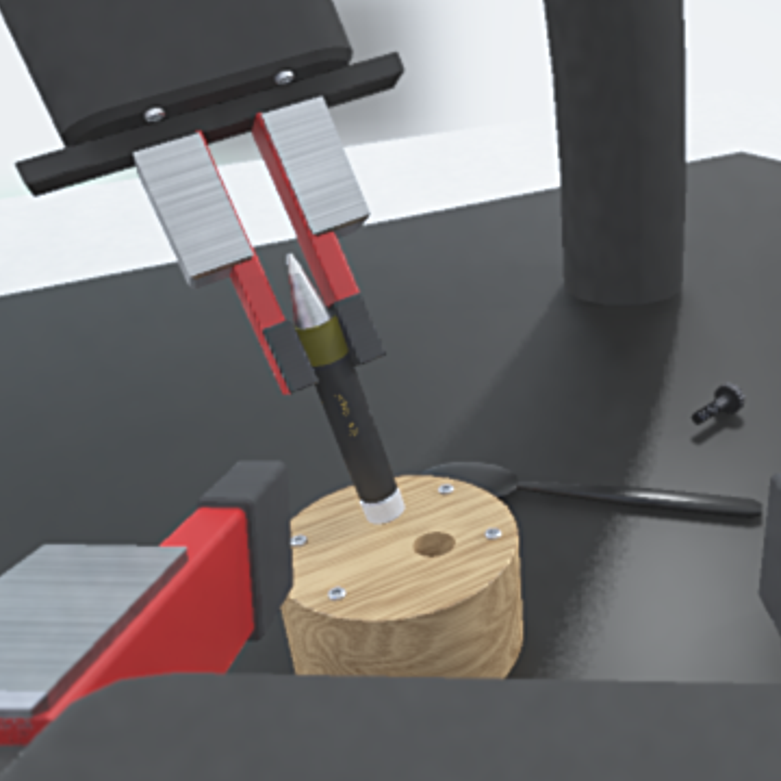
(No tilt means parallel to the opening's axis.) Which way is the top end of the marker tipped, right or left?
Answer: It's tipped left.

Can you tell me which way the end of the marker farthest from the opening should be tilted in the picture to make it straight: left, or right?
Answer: Right

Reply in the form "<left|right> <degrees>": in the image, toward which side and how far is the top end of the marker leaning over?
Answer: left 11

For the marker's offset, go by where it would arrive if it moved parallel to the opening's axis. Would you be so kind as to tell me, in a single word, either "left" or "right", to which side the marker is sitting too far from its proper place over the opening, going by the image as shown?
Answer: left

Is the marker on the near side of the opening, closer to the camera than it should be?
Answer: No

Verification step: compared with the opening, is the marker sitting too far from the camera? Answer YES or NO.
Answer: YES

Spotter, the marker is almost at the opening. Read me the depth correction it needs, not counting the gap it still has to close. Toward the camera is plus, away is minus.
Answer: +17.8 mm
